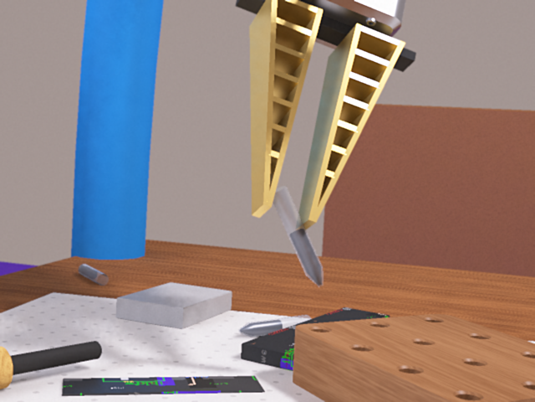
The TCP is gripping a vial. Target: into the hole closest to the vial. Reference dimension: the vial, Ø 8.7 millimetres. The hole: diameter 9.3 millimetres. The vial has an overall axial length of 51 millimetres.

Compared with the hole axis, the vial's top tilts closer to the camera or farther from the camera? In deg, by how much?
Closer, 8°

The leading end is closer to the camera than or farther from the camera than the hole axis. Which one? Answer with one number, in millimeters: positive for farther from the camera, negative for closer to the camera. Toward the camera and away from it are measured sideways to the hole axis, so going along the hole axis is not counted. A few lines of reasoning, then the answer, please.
Leading end at (320, 285), hole at (320, 329)
Gap along the axis ≈ 21.3 mm
Pushed straight in, it lands at (318, 330)
Its miss has a component of 0.7 px closer to the camera
Scale that way ≈ 0.5 px/mm
Offset = 0.7 / 0.5 = 1.4 mm
=> -1.4

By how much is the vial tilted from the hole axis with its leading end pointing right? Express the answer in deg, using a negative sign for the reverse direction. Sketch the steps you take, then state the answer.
Leading end at (320, 285)
50 mm back along its center line: (278, 191)
If it were straight, that would be at (327, 180)
The difference has a component of 47.7 px left
At about 2.14 px/mm, that's 47.7 / 2.14 = 22.3 mm
Its top leans asin(22.3 / 50) = 26° that way, so its leading end points right
=> 26

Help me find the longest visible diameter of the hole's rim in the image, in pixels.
19 px

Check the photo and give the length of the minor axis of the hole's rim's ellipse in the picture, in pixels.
5 px

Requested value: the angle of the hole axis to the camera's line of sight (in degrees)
76°

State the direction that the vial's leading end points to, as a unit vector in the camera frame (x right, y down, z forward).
[0.41, 0.90, 0.17]
